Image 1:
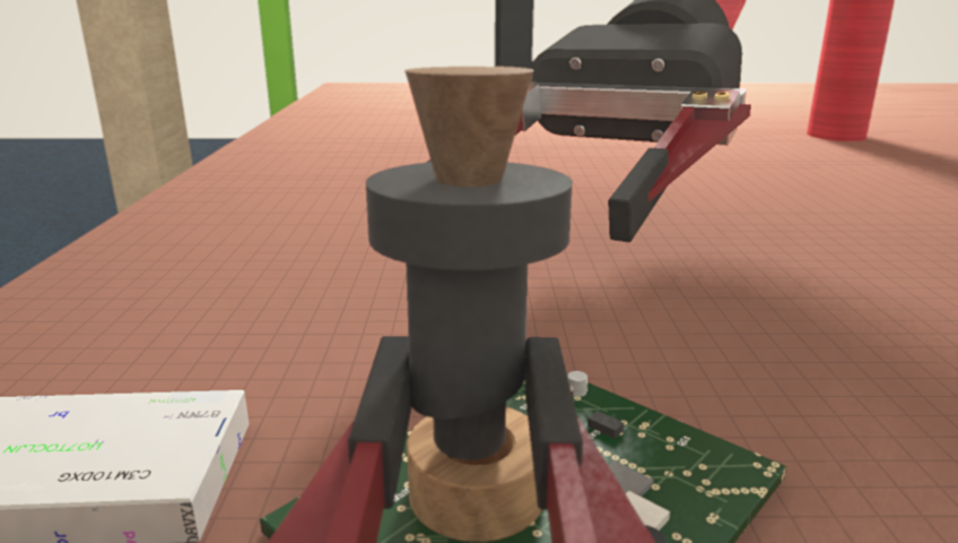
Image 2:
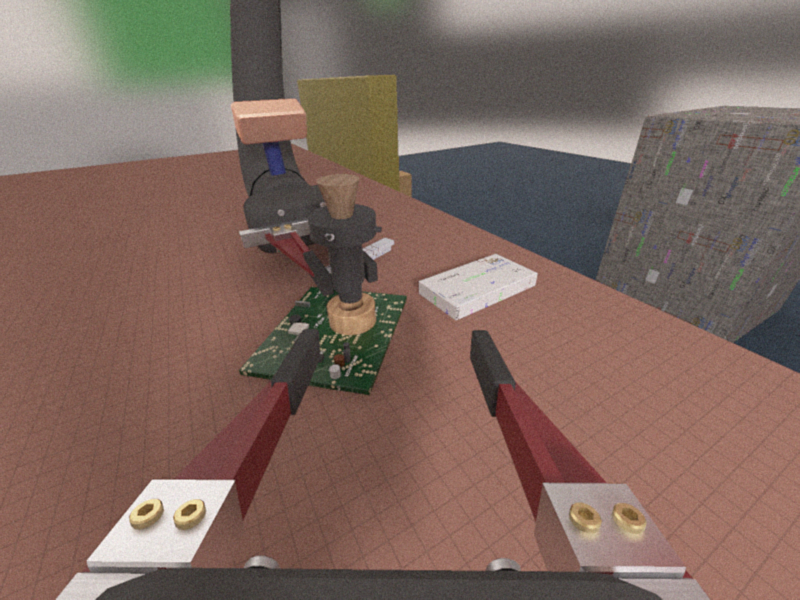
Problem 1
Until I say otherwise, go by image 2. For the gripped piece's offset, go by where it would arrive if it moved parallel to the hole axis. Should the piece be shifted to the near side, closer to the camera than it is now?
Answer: Yes

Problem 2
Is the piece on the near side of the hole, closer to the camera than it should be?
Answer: No

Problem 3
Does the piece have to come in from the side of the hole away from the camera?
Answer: Yes

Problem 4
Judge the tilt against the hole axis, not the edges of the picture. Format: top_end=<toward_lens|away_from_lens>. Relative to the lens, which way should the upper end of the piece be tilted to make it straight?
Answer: top_end=away_from_lens
